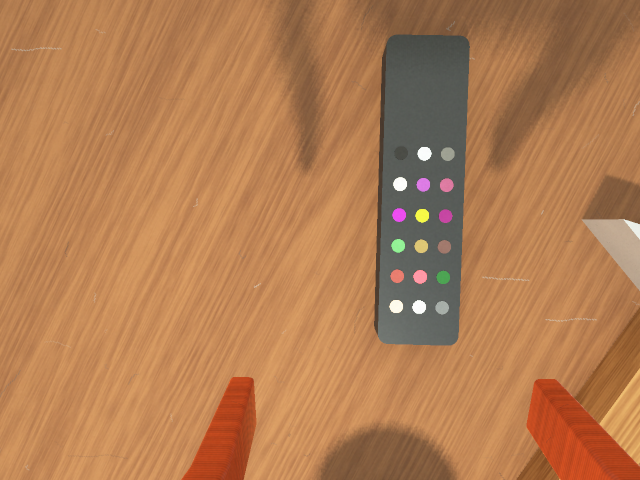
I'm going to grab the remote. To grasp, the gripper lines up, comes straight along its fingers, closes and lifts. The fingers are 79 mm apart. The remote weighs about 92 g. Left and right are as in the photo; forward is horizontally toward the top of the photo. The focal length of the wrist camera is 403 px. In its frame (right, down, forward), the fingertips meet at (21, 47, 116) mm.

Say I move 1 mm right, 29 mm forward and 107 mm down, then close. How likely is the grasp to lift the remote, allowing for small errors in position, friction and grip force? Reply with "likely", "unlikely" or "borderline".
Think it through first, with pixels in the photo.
Open fingertips: (291, 265) and (434, 265)
Their height above the table: 6 mm
Way in: a finger hits the remote at (449, 289).
Answer: unlikely
